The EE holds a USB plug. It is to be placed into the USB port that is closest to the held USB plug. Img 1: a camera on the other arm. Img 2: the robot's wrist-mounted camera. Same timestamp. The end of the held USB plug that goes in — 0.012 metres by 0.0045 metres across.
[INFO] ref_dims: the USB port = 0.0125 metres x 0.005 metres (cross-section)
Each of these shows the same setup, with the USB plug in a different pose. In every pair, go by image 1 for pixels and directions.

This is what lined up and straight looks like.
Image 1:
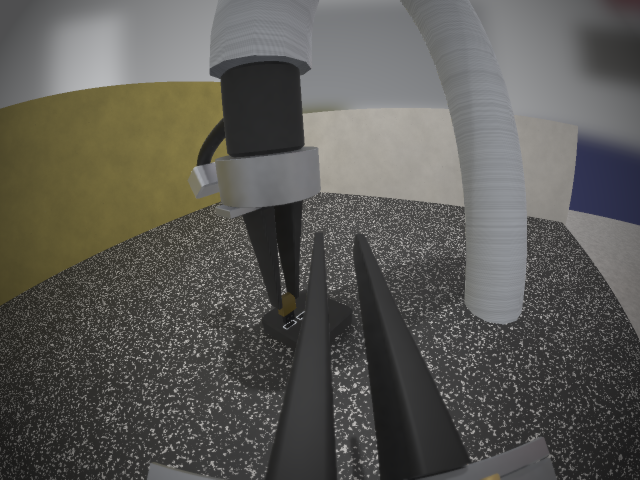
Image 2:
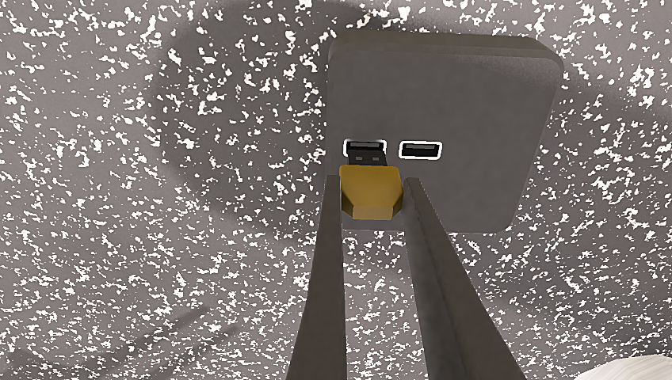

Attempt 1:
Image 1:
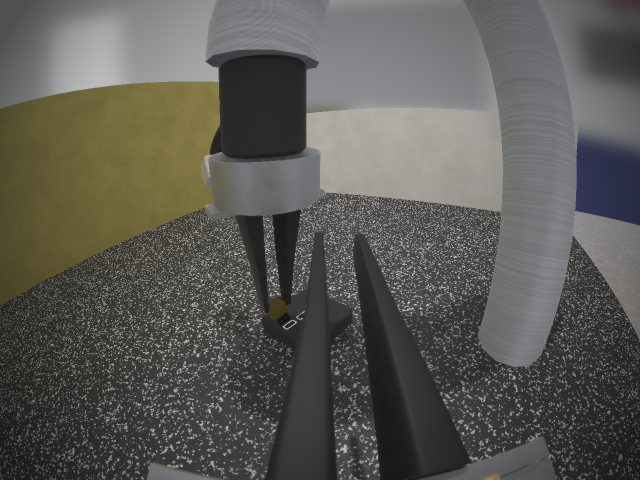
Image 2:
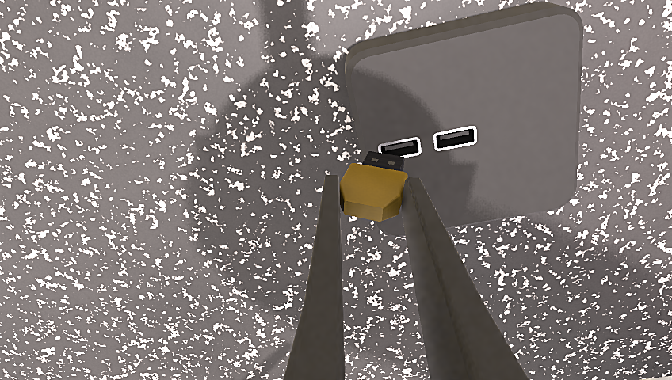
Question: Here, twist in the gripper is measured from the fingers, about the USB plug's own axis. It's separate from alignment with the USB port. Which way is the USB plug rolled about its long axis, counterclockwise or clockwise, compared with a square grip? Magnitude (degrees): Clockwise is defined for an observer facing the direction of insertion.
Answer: Counterclockwise, 1°
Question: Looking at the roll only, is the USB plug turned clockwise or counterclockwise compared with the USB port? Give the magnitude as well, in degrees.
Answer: Clockwise, 15°
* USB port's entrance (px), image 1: [289, 324]
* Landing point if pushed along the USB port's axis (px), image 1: [285, 326]

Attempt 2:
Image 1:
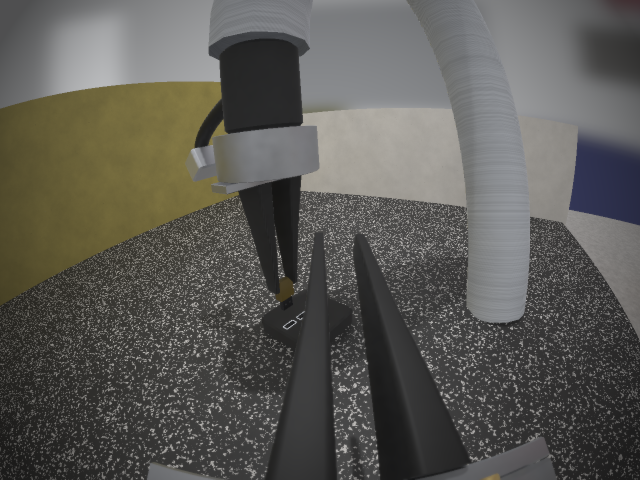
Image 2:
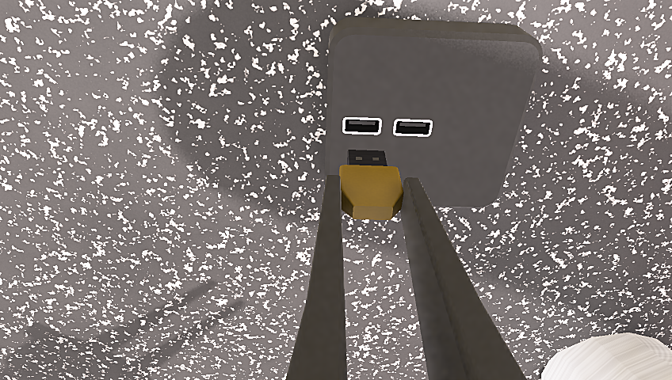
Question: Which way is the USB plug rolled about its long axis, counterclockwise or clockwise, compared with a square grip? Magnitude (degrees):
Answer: 0°
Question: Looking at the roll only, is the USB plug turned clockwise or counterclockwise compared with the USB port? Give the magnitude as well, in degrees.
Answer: 0°
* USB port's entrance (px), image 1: [289, 324]
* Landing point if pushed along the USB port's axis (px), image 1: [289, 324]

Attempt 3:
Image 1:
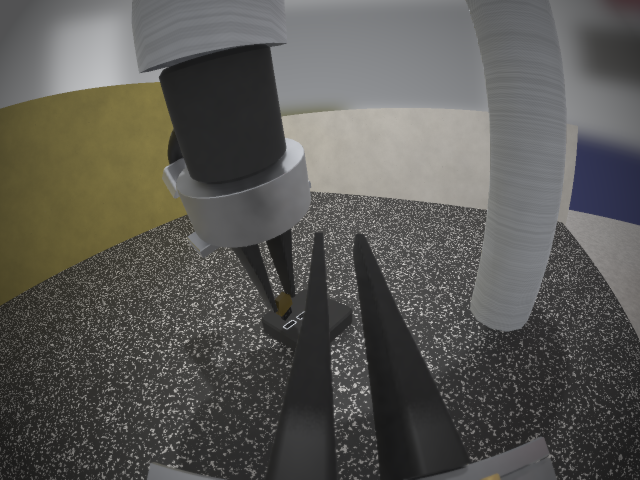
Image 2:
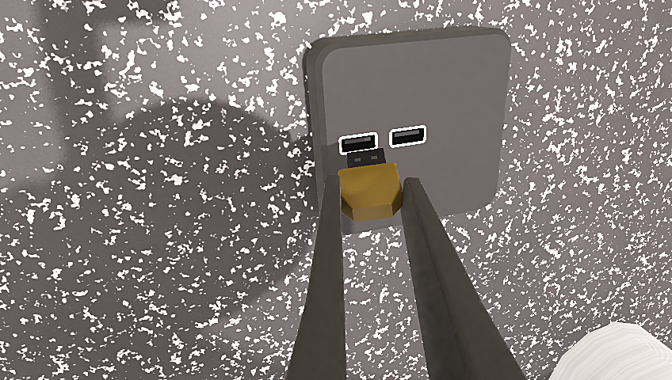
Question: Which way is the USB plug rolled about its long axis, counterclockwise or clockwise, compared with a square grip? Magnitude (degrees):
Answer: Counterclockwise, 11°
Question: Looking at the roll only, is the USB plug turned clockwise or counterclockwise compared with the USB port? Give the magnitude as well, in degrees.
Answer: Counterclockwise, 7°
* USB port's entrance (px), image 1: [289, 324]
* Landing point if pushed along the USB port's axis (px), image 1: [288, 325]
